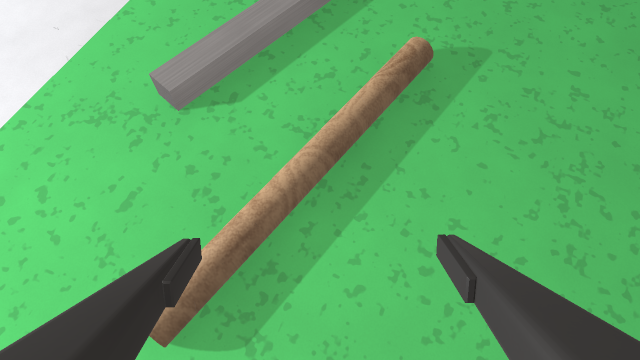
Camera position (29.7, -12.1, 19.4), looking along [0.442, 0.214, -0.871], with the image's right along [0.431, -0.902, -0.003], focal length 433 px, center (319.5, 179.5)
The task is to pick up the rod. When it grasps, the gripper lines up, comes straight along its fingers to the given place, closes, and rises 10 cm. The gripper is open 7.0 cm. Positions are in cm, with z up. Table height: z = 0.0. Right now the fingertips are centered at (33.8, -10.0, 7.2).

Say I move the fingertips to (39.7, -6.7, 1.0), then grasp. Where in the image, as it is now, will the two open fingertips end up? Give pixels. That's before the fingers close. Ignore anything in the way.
(241, 164) and (381, 162)

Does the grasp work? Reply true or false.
false

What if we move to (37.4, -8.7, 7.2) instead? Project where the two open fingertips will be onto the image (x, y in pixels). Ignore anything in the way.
(226, 142) and (431, 139)

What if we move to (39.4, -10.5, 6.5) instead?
(301, 129) and (491, 127)
